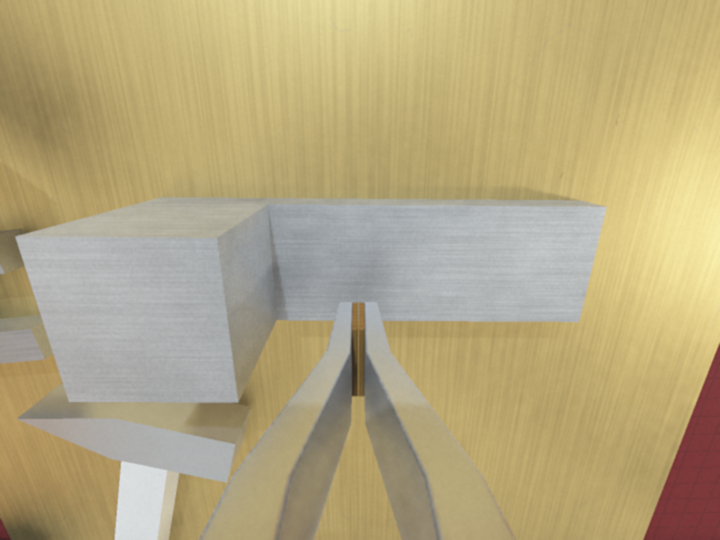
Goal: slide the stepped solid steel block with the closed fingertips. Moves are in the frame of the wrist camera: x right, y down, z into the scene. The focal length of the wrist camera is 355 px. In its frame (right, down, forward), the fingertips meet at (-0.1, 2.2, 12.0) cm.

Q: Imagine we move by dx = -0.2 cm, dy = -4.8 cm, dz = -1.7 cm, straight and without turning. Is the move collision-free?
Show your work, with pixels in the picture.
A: Path of the gripper's tip: (358, 333) to (350, 179)
Height above the table: 3.5 cm to 3.5 cm
Nothing is in the way.
Answer: Yes.
